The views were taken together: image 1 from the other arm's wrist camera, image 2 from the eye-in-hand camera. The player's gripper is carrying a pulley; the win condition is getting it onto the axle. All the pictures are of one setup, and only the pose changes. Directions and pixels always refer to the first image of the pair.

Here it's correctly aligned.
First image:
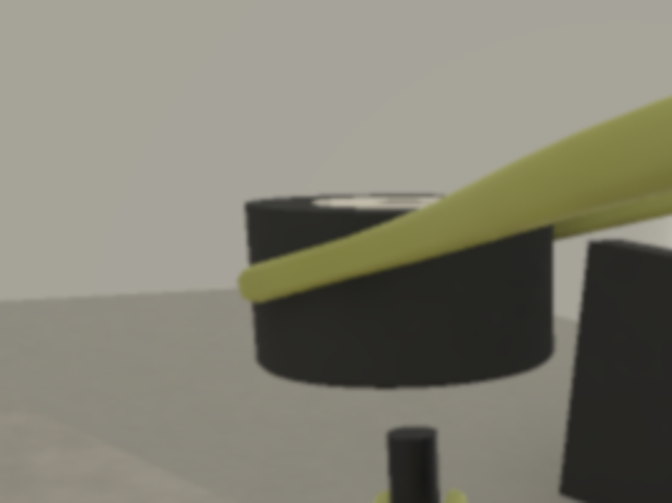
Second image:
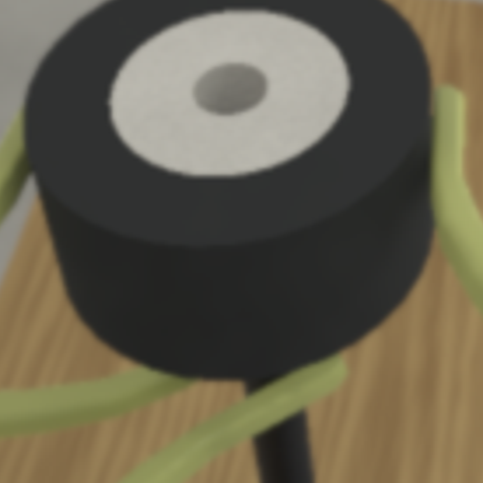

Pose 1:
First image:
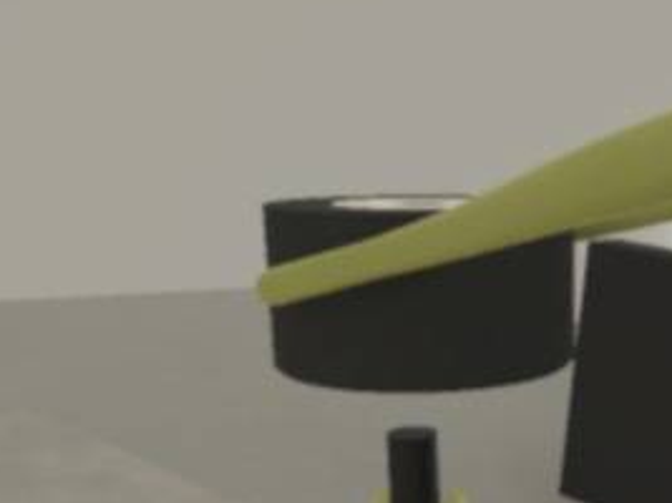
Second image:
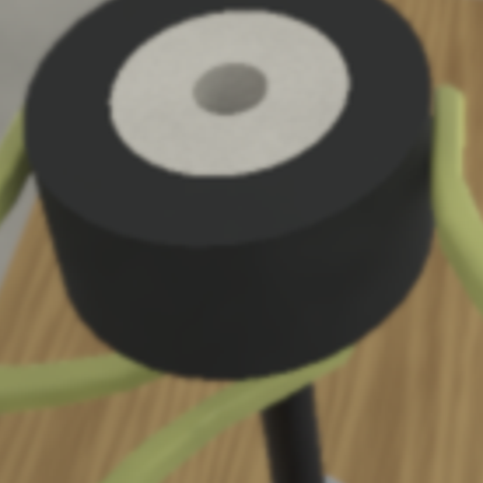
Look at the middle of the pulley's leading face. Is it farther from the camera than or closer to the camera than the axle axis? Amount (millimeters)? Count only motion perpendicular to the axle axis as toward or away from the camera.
closer, 2.6 mm

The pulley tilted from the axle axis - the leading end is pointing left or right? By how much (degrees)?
0°

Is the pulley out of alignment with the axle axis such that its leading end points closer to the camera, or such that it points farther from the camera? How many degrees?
0°

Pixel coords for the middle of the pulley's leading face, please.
(427, 360)

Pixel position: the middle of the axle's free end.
(412, 432)

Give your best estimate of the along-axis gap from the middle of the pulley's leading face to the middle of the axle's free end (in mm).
11.0 mm

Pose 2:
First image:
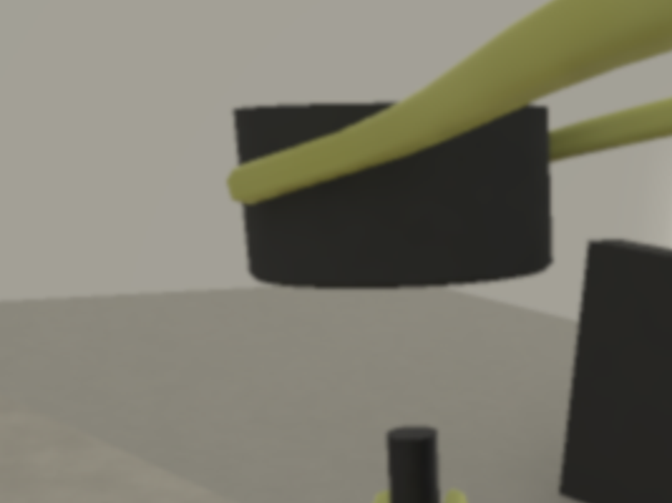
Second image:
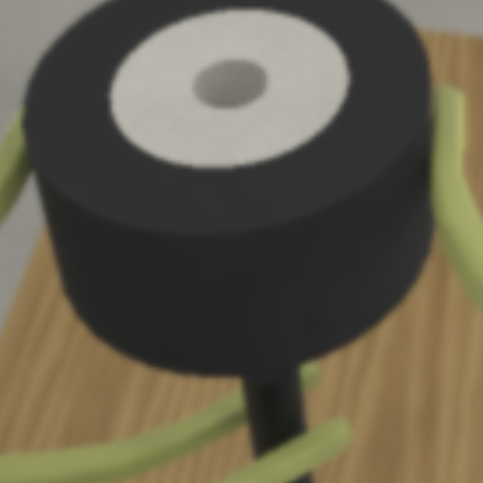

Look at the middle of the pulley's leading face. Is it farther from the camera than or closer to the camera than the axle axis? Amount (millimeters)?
0.0 mm

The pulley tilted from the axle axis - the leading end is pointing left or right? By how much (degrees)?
right, 1°

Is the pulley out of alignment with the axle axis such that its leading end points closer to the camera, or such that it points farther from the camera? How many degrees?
closer, 1°

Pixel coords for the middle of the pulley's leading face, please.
(405, 271)

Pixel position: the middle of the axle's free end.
(412, 432)

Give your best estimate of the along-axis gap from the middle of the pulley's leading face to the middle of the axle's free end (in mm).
23.1 mm
